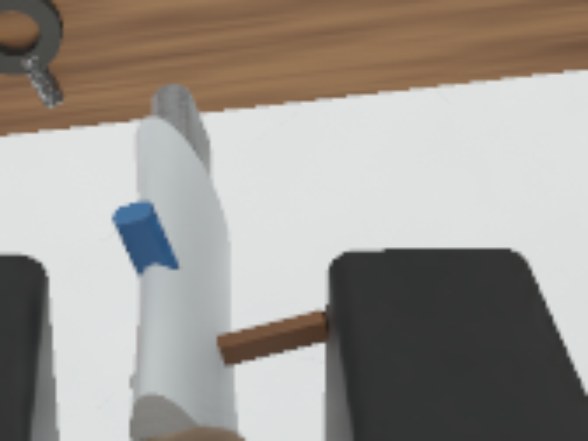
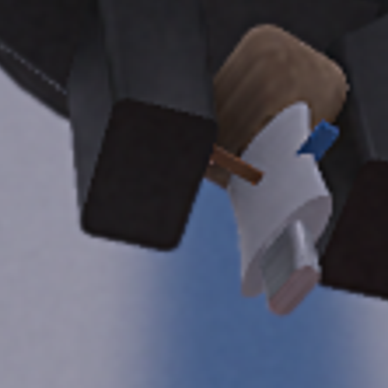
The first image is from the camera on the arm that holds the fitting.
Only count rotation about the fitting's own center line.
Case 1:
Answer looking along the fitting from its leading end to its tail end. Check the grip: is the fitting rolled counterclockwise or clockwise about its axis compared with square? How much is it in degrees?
Clockwise, 18°

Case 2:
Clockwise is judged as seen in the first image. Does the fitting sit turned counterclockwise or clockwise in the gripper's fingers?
Counterclockwise

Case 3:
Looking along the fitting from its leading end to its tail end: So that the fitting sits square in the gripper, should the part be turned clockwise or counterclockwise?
Counterclockwise

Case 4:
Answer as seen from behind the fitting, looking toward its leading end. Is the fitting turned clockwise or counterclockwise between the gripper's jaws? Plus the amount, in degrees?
Counterclockwise, 18°
